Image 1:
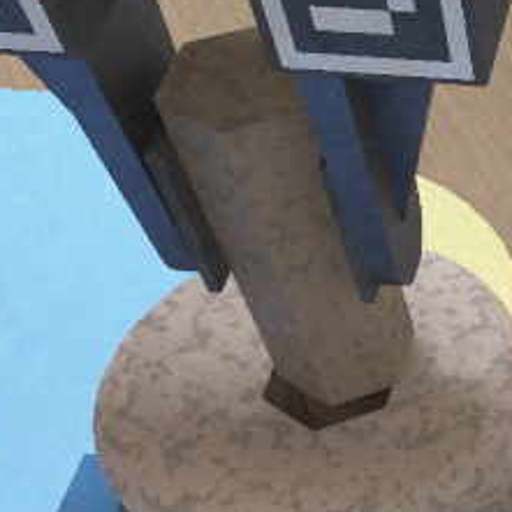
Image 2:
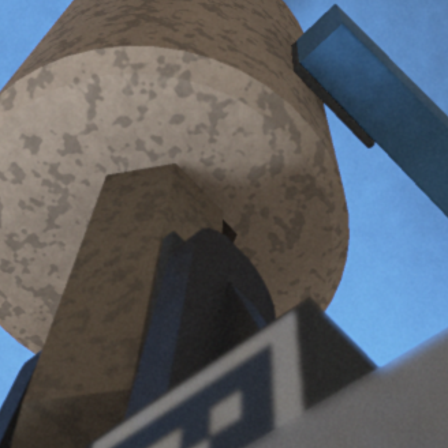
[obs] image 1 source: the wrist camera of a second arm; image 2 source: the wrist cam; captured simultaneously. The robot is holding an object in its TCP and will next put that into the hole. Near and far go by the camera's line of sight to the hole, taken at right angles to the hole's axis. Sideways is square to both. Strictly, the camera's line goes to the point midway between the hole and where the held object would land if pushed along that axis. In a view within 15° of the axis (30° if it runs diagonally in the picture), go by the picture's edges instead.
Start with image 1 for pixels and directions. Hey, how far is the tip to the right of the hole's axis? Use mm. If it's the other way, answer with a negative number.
2.4
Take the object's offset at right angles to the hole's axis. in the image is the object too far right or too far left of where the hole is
too far right
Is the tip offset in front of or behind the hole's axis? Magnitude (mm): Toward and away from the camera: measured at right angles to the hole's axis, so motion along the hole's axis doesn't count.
Behind, 2.5 mm
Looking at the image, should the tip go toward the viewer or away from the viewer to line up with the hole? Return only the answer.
Toward
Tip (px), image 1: (347, 352)
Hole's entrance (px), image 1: (333, 375)
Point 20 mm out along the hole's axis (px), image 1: (283, 246)
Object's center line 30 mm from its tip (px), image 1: (270, 142)
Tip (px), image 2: (155, 222)
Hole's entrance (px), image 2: (170, 244)
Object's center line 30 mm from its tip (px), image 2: (118, 397)
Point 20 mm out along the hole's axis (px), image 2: (152, 349)
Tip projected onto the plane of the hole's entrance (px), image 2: (156, 221)
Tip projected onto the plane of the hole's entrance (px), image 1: (348, 354)
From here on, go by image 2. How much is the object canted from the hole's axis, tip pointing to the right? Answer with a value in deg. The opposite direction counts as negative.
0
